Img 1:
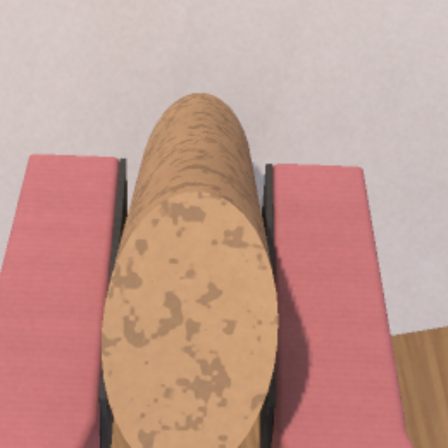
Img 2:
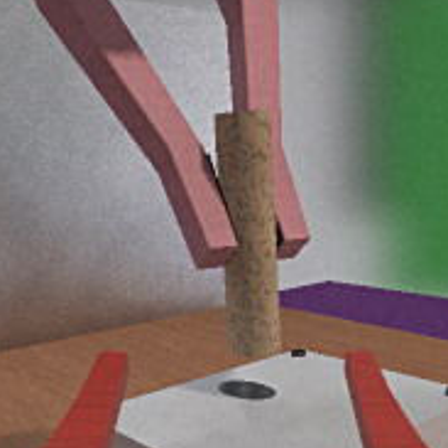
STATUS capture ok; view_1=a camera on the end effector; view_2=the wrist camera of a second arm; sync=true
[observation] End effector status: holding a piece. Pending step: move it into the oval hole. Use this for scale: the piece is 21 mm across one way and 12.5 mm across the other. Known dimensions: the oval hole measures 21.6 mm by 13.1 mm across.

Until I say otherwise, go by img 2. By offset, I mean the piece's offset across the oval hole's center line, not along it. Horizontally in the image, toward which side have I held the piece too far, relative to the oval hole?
The right.

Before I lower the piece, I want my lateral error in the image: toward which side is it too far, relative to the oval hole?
The right.

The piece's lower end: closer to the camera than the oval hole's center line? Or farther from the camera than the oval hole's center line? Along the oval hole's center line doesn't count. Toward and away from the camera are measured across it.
Closer

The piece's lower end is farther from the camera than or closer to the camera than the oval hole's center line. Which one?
Closer

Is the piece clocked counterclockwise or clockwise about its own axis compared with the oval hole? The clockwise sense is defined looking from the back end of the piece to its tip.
Clockwise

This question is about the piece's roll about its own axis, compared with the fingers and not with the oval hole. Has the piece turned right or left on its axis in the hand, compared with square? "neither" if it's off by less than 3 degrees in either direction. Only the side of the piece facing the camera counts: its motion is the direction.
neither

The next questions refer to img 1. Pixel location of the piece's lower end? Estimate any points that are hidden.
[195, 188]

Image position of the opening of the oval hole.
[202, 207]

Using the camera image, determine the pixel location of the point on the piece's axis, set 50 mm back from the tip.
[191, 297]

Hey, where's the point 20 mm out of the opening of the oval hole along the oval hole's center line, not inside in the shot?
[202, 242]

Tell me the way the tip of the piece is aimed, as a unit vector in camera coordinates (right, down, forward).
[0.00, -0.19, 0.98]

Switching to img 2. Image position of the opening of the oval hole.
[246, 389]

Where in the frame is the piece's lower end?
[254, 348]

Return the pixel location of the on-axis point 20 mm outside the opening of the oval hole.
[242, 322]

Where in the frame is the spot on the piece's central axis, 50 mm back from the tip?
[244, 161]

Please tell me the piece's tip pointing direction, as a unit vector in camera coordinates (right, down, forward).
[0.04, 0.95, 0.30]

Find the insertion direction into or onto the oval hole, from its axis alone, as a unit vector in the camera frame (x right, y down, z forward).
[0.04, 0.95, 0.30]

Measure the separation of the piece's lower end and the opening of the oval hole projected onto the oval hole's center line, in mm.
13.1 mm

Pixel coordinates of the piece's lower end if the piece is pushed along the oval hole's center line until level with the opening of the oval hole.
[256, 393]

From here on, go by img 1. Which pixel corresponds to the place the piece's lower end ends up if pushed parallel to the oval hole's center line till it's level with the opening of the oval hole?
[196, 168]

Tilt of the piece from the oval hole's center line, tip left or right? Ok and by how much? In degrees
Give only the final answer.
0 degrees
